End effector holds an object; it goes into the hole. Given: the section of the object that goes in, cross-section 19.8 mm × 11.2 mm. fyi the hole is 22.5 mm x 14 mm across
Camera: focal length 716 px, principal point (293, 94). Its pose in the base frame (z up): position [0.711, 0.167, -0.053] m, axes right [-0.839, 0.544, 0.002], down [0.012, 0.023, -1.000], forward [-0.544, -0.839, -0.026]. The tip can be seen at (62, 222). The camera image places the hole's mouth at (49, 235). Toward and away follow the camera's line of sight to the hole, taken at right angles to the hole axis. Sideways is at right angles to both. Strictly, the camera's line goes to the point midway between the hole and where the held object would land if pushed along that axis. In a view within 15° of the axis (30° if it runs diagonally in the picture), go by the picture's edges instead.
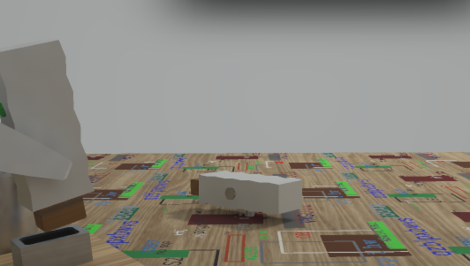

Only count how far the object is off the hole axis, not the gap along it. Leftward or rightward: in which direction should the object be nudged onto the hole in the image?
Leftward
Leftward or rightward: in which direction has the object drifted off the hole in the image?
Rightward
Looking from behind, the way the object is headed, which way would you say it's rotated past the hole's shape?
Counterclockwise.
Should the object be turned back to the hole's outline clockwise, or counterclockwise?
clockwise
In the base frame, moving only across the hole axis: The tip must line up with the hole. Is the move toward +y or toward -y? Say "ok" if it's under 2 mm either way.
-y
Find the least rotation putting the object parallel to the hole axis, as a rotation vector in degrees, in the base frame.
[4, -6, 0]
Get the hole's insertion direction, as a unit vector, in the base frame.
[-0.12, 0.00, -0.99]
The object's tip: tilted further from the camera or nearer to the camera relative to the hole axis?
Further
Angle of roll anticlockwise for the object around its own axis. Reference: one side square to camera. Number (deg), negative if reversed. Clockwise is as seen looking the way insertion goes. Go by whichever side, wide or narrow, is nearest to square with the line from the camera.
17
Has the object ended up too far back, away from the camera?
No
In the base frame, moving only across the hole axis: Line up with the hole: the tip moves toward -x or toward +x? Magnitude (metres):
0.005 m +x
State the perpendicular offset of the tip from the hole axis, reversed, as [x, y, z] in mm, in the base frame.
[5.0, -5.0, -0.6]
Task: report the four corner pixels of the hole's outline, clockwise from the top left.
(20, 238), (69, 227), (78, 232), (27, 244)
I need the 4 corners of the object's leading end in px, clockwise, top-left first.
(37, 227), (77, 213), (86, 217), (45, 232)
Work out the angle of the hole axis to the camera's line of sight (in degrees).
76
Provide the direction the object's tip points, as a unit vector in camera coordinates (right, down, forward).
[0.15, 0.97, 0.21]
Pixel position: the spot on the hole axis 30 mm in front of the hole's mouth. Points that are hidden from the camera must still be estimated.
(40, 171)
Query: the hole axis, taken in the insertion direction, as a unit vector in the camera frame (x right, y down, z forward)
[0.10, 0.99, 0.09]
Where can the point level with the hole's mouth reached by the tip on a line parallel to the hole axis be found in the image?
(63, 235)
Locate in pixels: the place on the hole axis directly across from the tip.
(47, 223)
